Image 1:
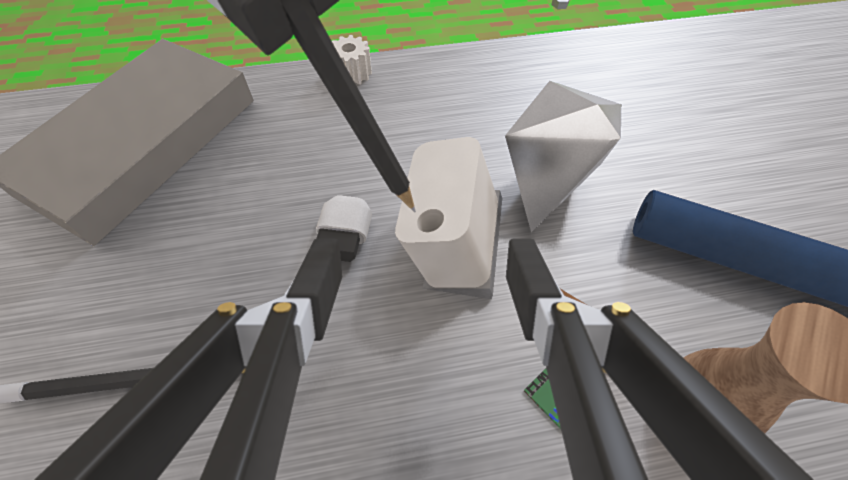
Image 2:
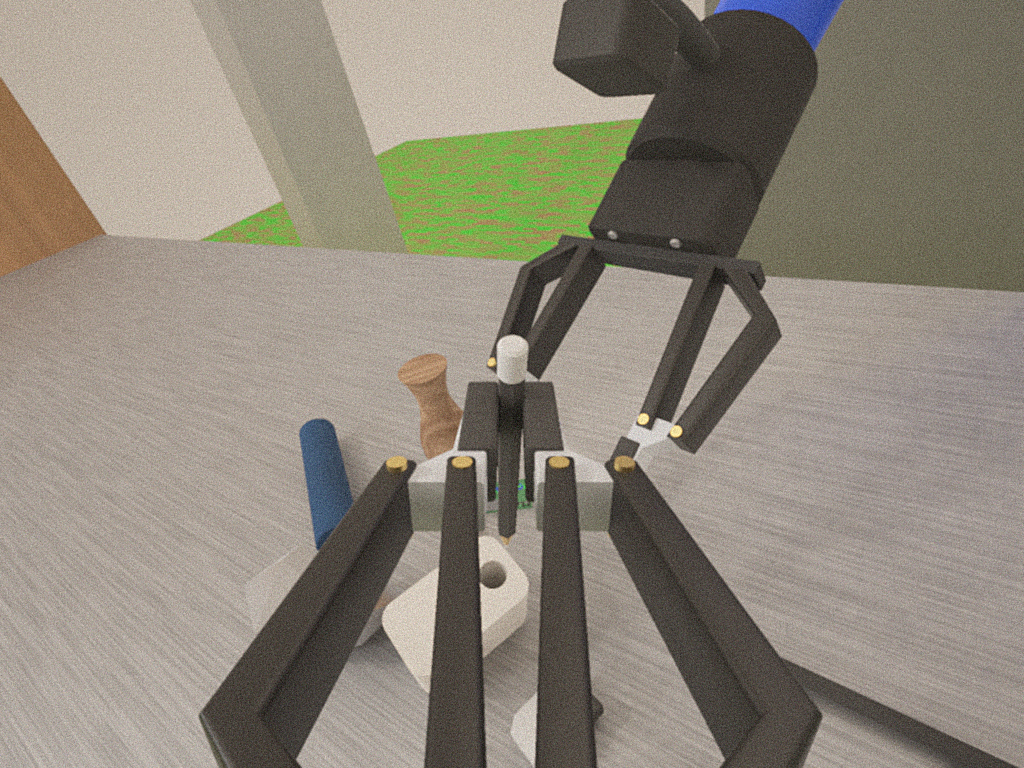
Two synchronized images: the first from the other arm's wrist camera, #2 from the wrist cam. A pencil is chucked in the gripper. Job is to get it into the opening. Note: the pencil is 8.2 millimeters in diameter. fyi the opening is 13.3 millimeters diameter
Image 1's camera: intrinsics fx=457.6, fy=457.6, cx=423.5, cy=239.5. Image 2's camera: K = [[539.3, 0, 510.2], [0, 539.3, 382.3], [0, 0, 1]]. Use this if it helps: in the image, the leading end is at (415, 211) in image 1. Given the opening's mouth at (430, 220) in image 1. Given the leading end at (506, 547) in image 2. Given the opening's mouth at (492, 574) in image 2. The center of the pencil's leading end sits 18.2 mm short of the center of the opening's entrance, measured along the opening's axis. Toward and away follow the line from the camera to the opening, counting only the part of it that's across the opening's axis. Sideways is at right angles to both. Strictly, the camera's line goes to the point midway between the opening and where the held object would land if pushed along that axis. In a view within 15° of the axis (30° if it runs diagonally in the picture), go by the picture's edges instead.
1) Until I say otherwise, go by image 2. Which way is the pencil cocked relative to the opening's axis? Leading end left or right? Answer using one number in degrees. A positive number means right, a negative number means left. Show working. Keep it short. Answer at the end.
Leading end at (506, 547)
50 mm back along its center line: (508, 490)
If it were straight, that would be at (505, 495)
The difference has a component of 3.1 px right
At about 2.68 px/mm, that's 3.1 / 2.68 = 1.2 mm
Its rear end leans asin(1.2 / 50) = 1° that way, so its leading end points left
So: -1
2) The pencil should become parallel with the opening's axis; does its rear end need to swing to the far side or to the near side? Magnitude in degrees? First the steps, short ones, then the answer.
If it were straight, the pencil would be seen about 22° from end-on
It's seen about 24° from end-on
Its rear end leans 24 - 22 = 2° to the far side, so its leading end points to the near side
So: 2° to the near side
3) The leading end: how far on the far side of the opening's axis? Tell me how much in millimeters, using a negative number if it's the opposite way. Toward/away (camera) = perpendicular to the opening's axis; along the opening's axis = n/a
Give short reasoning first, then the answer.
Image 2: leading end at (506, 547), opening at (492, 574)
Image 1: leading end at (415, 211), opening at (430, 220)
Let g be the gap along the axis, d the offset away from image 2's camera, and s the offset to the right in image 2
s ≈ 6.5 mm
In image 2 it looks 10.9 mm out along the axis: 0.33 g + 0.94 d - 0.04 s = 10.9
In image 1 it looks 6.3 mm out along the axis: 0.66 g - 0.7 d - 0.29 s = 6.3
Solving: g = 18.2 mm, d = 5.5 mm
So: 5.5
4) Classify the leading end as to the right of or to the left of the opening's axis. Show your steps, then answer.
Leading end at (506, 547), opening at (492, 574)
Gap along the axis ≈ 18.2 mm
Pushed straight in, it lands at (506, 562)
Its miss has a component of 14.0 px right
Scale that way ≈ 2.14 px/mm
Offset = 14.0 / 2.14 = 6.5 mm
So: Right
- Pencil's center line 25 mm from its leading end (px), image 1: (393, 174)
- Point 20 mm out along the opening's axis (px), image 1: (415, 193)
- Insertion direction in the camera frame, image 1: [0.32, 0.54, 0.77]
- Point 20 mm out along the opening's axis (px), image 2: (491, 558)
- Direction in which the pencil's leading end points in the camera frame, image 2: [-0.02, 0.66, 0.75]
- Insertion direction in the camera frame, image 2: [0.00, 0.62, 0.78]
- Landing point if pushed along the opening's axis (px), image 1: (428, 235)
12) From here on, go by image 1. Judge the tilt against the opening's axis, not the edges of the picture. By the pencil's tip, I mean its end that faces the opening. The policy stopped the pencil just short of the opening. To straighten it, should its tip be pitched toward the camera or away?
Its tip should be pitched toward the camera.
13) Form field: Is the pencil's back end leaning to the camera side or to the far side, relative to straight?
The back end leans 3° to the camera side.
